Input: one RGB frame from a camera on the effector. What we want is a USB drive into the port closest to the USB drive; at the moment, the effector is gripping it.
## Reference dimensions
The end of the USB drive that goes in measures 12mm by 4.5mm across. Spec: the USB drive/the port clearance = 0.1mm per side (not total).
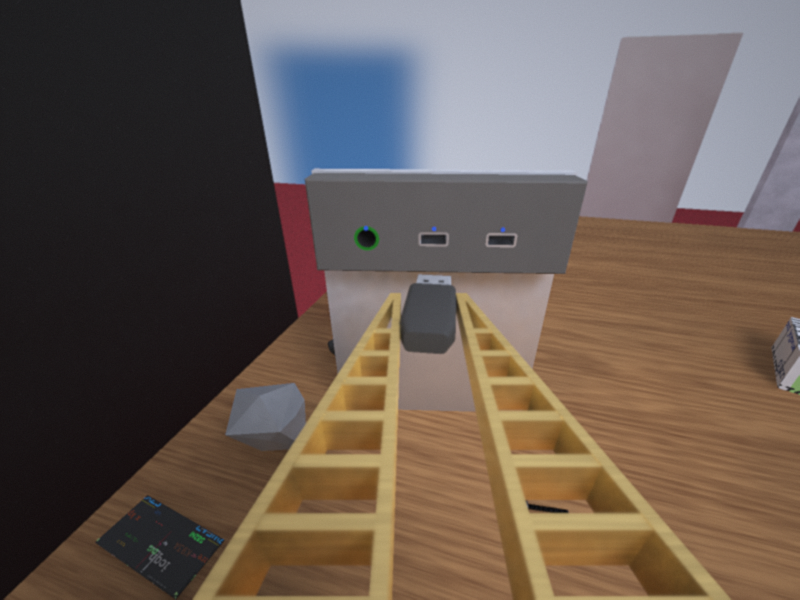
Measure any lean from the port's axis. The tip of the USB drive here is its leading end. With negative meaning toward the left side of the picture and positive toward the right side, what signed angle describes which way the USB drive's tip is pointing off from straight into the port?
+5°
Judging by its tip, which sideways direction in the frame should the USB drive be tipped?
Left
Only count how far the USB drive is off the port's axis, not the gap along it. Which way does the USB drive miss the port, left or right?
left
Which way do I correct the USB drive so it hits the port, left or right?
right
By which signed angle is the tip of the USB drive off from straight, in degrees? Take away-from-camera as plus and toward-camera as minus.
+3°
